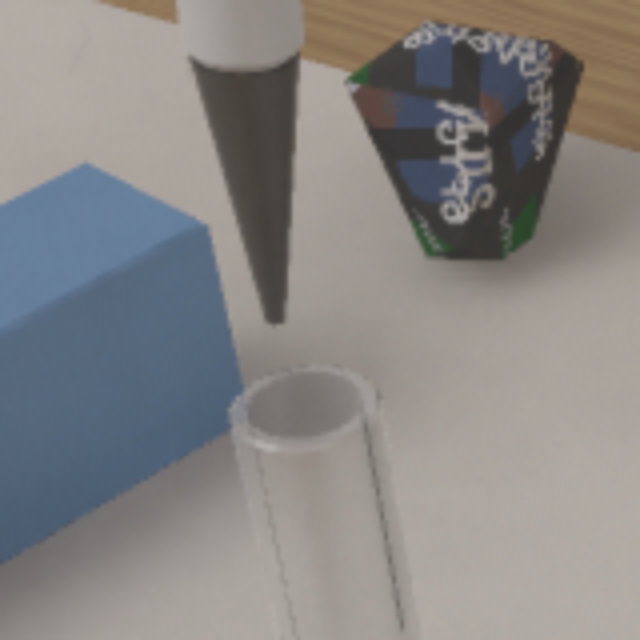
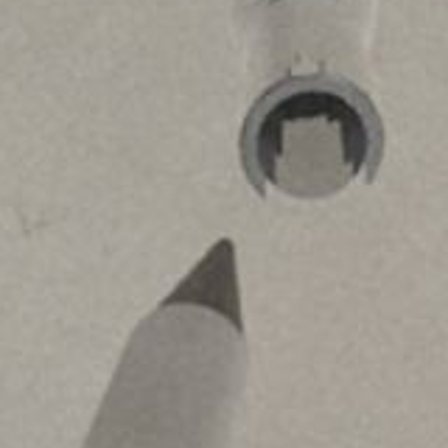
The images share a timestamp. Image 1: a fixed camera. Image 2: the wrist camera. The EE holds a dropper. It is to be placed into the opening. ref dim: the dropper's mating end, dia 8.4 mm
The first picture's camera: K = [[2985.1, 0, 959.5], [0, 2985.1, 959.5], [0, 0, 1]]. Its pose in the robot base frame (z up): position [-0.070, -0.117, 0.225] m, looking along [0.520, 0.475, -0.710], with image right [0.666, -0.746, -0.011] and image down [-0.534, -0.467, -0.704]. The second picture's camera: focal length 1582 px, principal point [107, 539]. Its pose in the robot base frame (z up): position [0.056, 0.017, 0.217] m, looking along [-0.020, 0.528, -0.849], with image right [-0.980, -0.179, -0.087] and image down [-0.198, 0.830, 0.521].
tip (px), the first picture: [275, 319]
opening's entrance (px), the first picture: [304, 404]
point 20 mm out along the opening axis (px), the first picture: [260, 181]
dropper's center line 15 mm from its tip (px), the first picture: [255, 149]
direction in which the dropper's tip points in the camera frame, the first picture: [-0.05, 0.75, 0.66]
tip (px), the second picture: [224, 247]
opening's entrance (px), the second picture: [311, 145]
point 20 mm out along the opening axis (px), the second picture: [317, 232]
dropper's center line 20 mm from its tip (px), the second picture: [193, 341]
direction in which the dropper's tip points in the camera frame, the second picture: [0.18, -0.50, 0.85]
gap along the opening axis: 1.3 mm
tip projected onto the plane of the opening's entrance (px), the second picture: [225, 242]
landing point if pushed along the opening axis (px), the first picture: [278, 333]
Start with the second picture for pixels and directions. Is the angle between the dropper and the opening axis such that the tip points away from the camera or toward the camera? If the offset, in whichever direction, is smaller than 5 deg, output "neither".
neither
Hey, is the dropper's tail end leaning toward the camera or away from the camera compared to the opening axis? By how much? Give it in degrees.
toward, 1 deg
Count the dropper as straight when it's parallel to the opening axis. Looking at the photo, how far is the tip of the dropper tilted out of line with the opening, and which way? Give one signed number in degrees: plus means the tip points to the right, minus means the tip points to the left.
5°
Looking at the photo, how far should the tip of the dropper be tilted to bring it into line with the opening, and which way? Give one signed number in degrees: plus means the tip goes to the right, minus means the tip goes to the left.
-5°
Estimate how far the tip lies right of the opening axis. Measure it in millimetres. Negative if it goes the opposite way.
-7.2
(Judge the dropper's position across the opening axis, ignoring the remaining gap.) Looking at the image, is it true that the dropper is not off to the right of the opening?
Yes
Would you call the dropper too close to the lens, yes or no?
No
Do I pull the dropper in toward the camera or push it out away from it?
Pull it in toward the camera, 8.2 mm.
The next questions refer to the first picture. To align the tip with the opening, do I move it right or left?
right
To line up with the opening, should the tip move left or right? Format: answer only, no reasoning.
right
